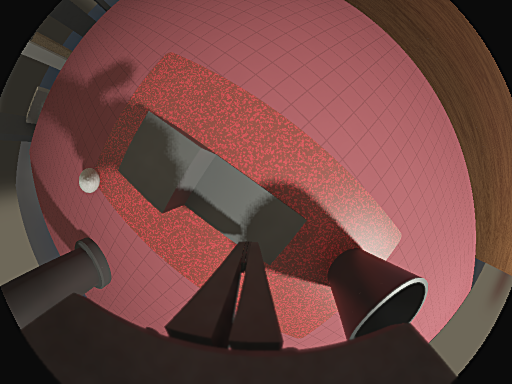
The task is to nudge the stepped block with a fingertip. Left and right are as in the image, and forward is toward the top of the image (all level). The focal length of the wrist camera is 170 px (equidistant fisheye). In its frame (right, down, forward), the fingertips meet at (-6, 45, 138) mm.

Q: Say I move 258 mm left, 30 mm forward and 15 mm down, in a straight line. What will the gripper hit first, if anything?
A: Nothing
